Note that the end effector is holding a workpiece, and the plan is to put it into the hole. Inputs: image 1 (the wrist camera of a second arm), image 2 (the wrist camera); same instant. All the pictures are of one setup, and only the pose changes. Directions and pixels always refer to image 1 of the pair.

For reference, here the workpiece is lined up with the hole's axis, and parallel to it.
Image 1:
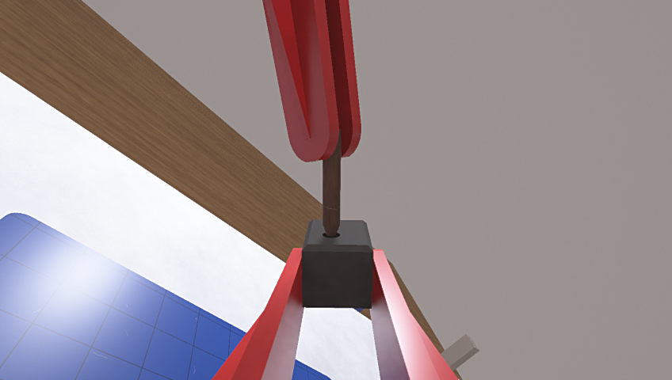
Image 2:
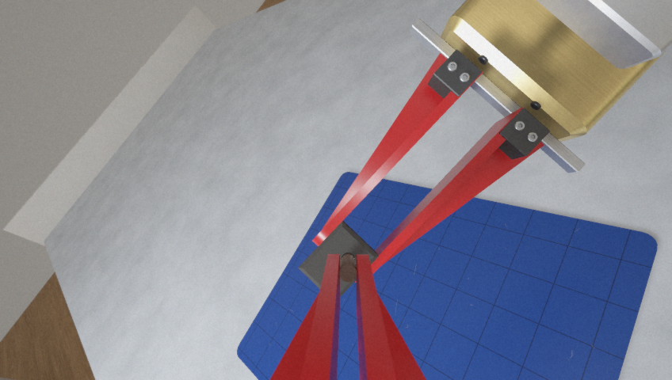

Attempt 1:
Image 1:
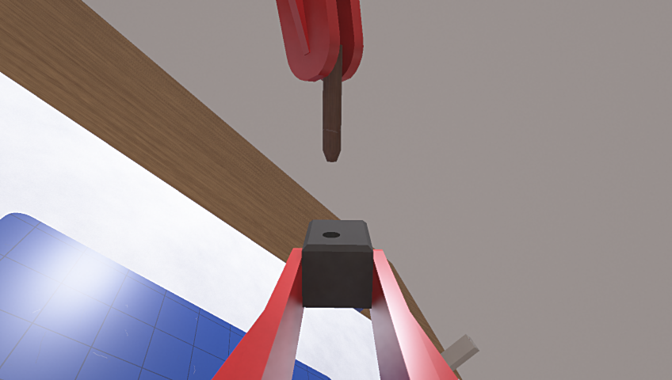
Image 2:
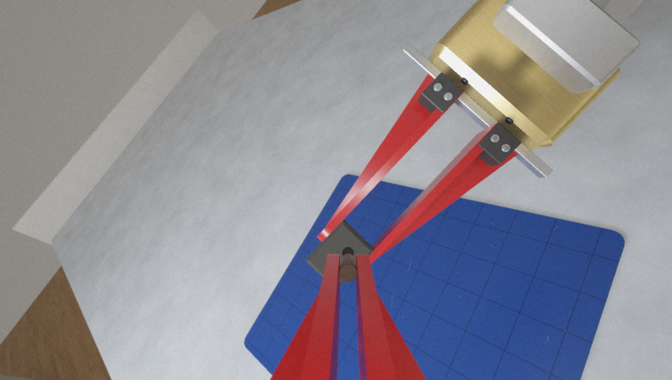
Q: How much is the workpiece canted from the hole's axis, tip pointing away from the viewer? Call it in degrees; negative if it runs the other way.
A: 0
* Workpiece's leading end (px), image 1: (331, 161)
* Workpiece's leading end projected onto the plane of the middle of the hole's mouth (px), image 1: (331, 234)
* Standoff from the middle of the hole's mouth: 28.3 mm

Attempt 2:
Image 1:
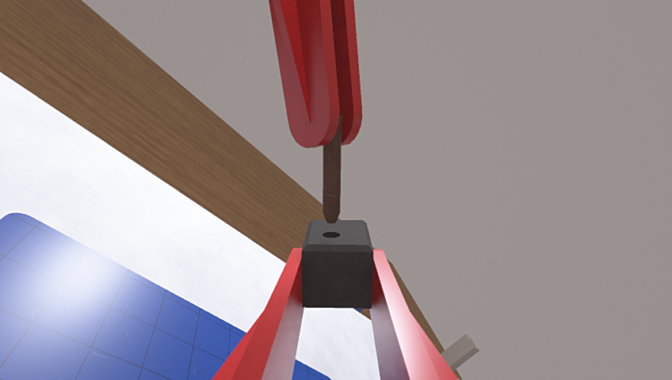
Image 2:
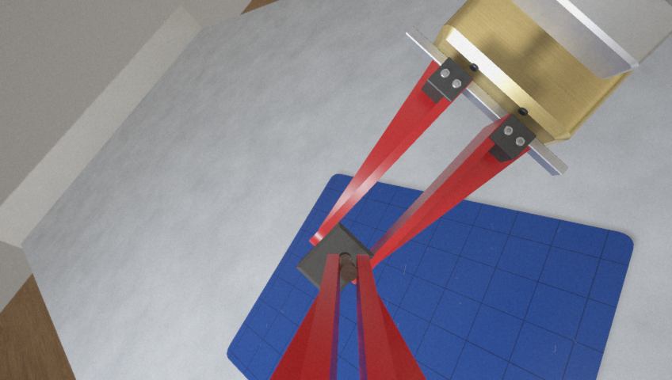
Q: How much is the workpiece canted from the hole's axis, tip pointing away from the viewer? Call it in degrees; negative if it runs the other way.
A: 0
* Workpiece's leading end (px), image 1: (331, 222)
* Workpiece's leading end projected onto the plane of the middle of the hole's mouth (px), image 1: (331, 234)
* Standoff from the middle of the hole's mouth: 5.1 mm

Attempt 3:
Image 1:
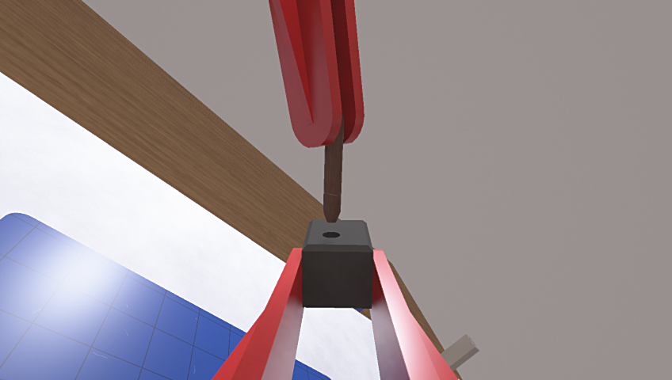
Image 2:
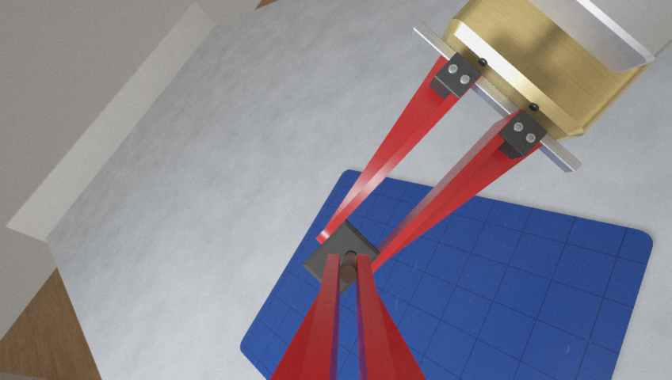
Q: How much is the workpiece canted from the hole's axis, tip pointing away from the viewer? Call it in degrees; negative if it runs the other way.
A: -2
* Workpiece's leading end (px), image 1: (331, 221)
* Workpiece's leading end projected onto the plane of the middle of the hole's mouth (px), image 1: (331, 234)
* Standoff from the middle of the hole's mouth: 5.3 mm

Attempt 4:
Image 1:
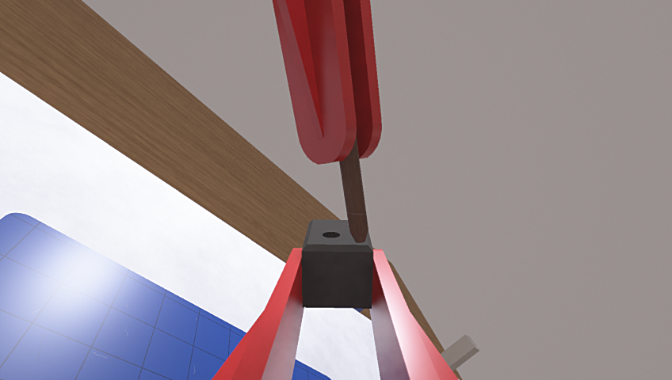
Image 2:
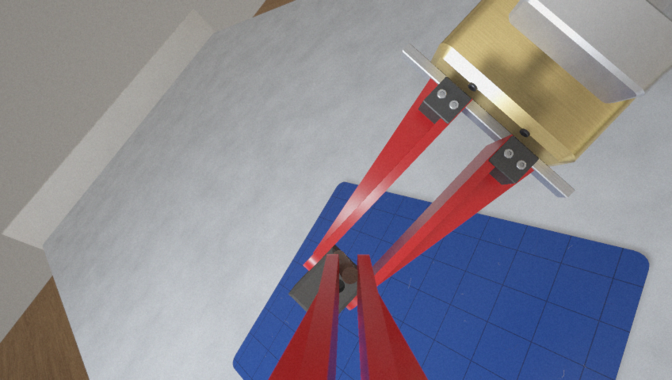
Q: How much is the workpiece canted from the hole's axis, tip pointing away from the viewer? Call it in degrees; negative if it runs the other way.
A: 3
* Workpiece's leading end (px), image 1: (360, 240)
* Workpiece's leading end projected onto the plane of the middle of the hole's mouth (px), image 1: (360, 246)
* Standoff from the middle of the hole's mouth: 2.0 mm

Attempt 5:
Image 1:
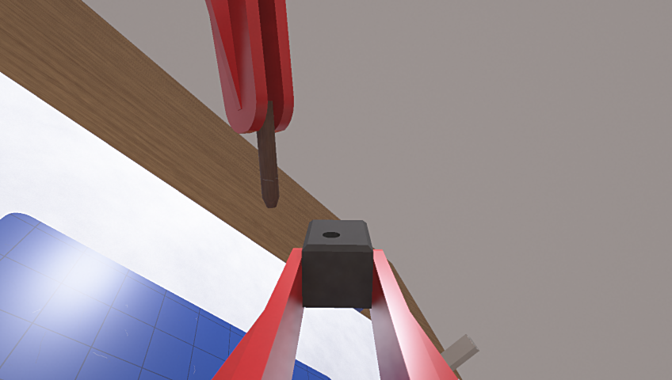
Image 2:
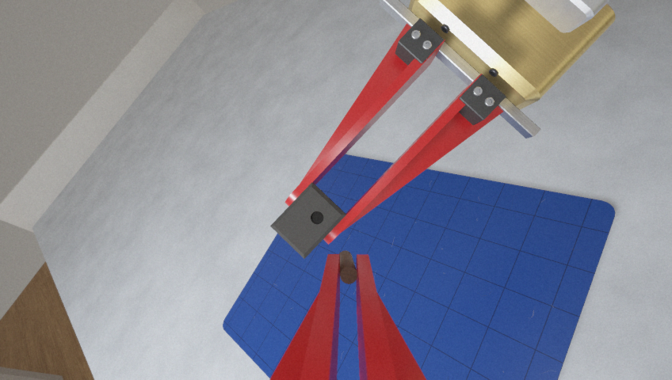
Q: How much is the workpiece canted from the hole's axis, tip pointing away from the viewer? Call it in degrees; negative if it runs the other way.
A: -1
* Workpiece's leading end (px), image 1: (271, 207)
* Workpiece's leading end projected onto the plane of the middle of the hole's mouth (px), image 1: (272, 231)
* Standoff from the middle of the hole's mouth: 9.8 mm
